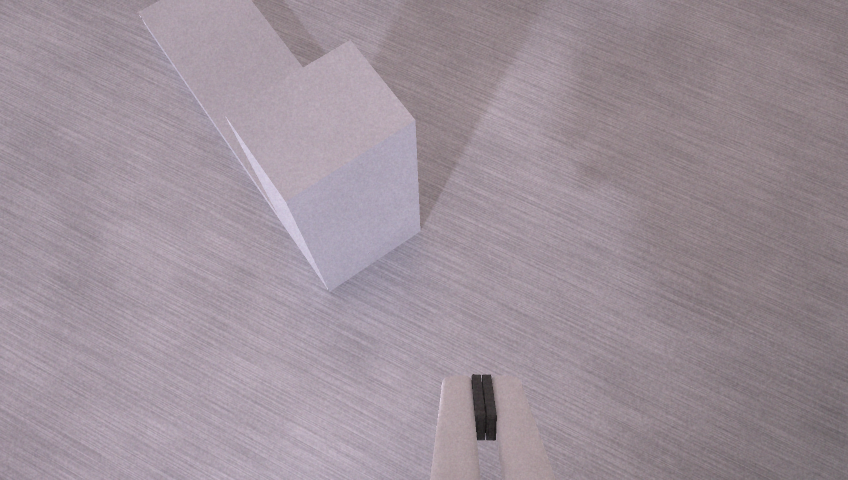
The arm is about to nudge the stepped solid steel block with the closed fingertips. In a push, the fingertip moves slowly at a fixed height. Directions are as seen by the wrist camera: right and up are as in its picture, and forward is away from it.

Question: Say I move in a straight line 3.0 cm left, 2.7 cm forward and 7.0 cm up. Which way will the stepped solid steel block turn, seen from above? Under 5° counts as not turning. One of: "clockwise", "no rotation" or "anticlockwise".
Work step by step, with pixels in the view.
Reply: The push goes from (480, 385) to (352, 80).
In the view, it goes mostly up.
The center of mass is at (305, 146). Projected to the push's height, it's at (278, 68).
The push's line passes right of the center of mass.
Pushing up, right of the center of mass, turns it counterclockwise.
Answer: anticlockwise
